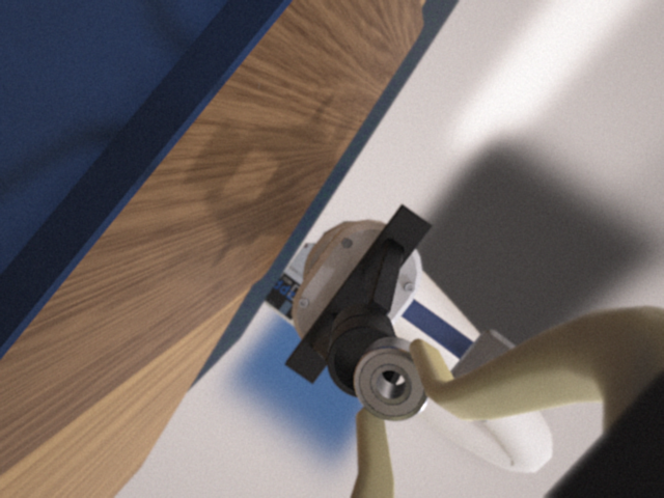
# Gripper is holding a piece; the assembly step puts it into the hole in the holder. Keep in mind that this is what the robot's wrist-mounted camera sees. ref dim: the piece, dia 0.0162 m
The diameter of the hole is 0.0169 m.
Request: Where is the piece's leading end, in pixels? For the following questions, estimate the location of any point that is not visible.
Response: (394, 371)
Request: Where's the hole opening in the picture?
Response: (364, 363)
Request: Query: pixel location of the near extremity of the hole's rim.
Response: (360, 333)
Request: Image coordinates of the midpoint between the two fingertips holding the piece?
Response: (395, 381)
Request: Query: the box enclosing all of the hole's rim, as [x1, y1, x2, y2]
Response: [333, 333, 396, 392]
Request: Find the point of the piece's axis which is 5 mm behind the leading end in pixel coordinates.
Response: (392, 379)
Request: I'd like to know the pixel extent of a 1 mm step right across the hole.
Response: 3.7
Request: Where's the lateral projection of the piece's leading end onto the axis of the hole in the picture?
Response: (366, 387)
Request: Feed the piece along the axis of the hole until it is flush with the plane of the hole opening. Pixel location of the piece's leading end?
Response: (388, 348)
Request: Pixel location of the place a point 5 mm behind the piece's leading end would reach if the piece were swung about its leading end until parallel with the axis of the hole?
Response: (397, 381)
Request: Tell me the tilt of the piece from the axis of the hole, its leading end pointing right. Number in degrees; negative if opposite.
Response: 11.1
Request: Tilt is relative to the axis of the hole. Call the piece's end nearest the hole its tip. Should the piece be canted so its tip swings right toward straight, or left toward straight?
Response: Left
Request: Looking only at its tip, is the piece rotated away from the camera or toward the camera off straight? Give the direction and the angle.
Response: Away from the camera, 7.4°
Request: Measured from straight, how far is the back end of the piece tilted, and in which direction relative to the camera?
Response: 7.4°, toward the camera
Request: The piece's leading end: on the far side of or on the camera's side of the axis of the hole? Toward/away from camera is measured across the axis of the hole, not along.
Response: camera's side
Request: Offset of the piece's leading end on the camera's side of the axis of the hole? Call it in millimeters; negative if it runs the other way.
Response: 3.2
